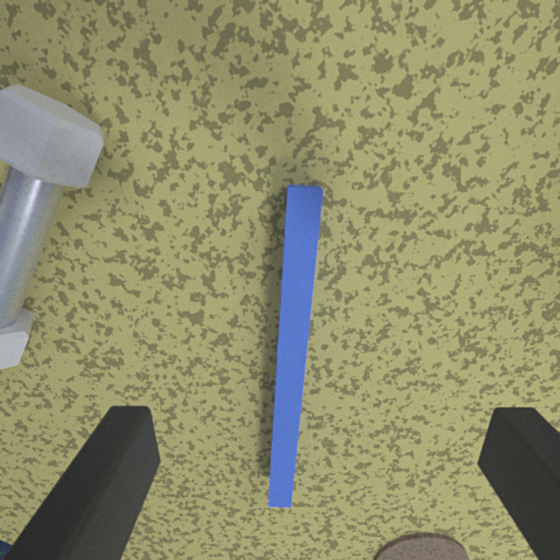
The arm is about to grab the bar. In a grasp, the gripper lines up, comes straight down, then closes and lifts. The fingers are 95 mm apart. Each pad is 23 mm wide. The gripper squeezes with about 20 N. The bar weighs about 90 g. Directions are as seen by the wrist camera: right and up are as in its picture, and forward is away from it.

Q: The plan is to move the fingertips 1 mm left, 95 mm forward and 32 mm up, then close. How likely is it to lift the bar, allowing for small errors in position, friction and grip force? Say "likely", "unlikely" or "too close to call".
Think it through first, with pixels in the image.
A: Open fingertips: (217, 301) and (376, 301)
Their height above the table: 16 mm
Way in: clear.
The fingers overlap it by 7 mm from their tips.
Width at the pads: 18 mm
Once gripped, the pads press on it head-on.
Weight: about 90 g
Center of mass: (289, 370), 53 mm horizontally from the middle of where it's gripped
The pads can hold that.
Answer: likely
